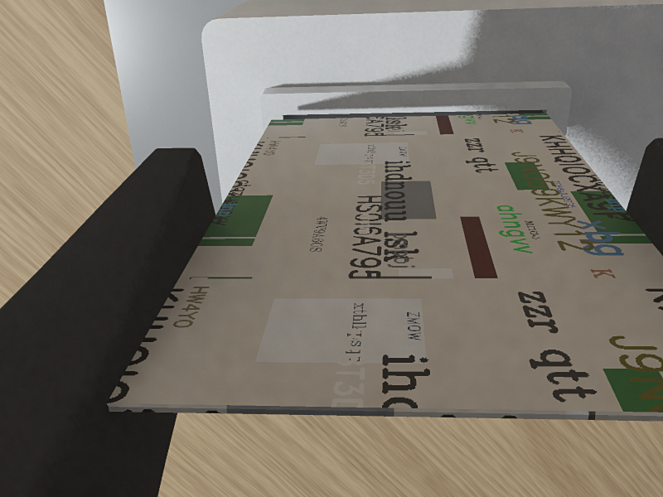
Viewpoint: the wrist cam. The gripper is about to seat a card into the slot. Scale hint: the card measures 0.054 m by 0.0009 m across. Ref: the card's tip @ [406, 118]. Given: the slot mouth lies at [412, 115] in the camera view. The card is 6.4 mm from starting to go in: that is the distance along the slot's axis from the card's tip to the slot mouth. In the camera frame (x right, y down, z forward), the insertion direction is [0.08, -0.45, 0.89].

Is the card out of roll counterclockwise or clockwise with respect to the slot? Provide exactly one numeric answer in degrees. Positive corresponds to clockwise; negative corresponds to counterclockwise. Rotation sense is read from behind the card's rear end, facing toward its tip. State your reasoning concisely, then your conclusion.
Across its tip, its midline runs from [278, 121] to [538, 115]
Matched to the slot, that would run from [278, 120] to [538, 116]
So it's rolled about 0°
So: 0

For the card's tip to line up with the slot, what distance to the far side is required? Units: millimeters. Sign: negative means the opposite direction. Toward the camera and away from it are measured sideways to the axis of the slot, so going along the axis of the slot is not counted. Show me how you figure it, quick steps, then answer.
Tip at [406, 118], slot at [412, 115]
Gap along the axis ≈ 6.4 mm
Pushed straight in, it lands at [405, 109]
Its miss has a component of 6.3 px to the near side
Scale that way ≈ 4.74 px/mm
Offset = 6.3 / 4.74 = 1.3 mm
So: 1.3
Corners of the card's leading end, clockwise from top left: [278, 119], [538, 113], [538, 117], [278, 123]
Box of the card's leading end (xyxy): [278, 113, 538, 123]
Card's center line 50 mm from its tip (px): [415, 224]
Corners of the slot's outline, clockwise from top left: [287, 114], [541, 109], [540, 115], [288, 120]
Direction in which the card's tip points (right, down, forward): [0.08, -0.45, 0.89]
